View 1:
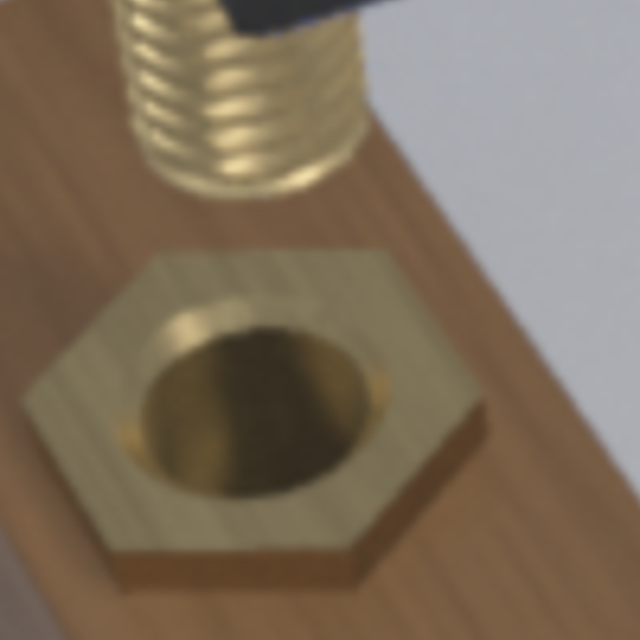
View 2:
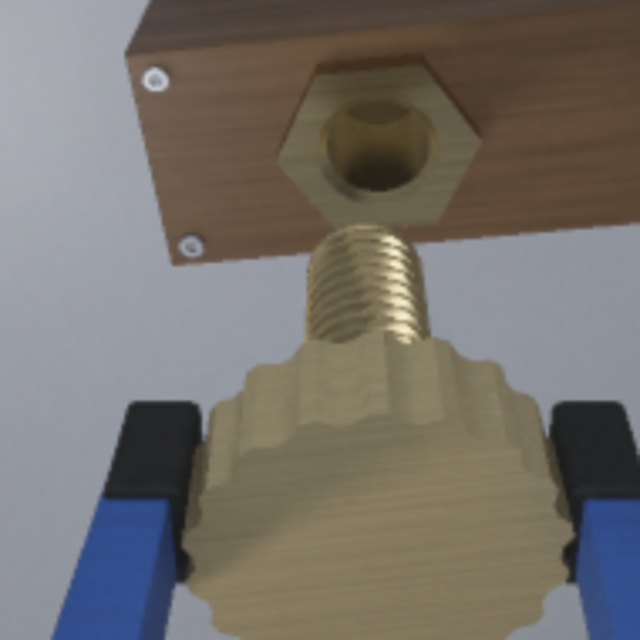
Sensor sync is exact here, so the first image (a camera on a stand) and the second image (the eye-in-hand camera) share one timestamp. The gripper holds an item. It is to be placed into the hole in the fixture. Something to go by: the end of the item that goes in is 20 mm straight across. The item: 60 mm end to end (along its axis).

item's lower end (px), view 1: x=253, y=123
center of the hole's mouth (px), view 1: x=252, y=396
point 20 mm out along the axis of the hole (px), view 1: x=221, y=239
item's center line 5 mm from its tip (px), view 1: x=247, y=79
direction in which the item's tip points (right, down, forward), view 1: [-0.03, 0.72, 0.69]
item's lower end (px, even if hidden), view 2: x=364, y=269
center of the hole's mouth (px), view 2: x=378, y=152
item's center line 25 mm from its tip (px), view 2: x=369, y=368
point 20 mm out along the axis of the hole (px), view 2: x=379, y=204
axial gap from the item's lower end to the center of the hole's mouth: 34.8 mm
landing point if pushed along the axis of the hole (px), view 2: x=365, y=169
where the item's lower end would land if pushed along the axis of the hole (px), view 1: x=305, y=402

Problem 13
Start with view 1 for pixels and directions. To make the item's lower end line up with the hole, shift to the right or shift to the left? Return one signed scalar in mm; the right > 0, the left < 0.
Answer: -4.4

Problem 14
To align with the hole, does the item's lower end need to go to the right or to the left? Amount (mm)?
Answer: 4.4 mm left

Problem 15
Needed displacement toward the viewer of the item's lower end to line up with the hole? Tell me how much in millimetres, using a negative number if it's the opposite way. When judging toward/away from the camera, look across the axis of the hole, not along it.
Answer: -1.9

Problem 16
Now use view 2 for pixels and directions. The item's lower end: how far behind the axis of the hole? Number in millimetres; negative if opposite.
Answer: 4.0

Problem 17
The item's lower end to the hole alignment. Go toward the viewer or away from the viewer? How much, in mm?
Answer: 4.0 mm toward
